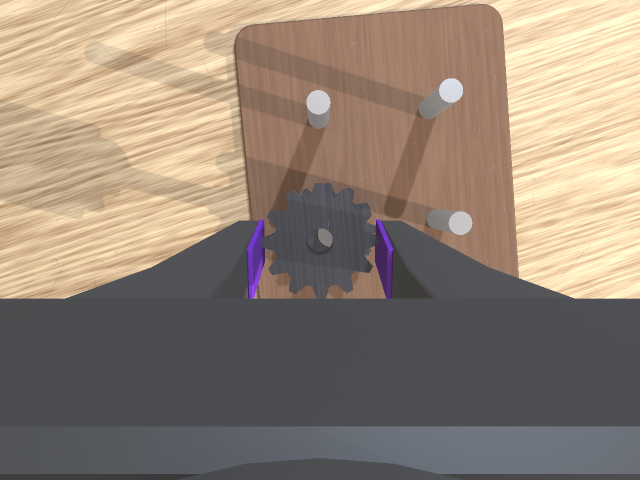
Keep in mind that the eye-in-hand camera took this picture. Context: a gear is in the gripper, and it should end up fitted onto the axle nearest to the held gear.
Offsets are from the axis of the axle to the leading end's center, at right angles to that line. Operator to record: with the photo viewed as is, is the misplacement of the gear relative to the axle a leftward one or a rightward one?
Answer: Leftward
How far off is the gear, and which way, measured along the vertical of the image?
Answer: 1 mm toward the bottom
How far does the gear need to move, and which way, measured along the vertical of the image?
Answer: 1 mm toward the top
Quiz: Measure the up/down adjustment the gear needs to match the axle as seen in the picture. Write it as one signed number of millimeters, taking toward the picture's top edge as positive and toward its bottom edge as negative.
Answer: +1 mm
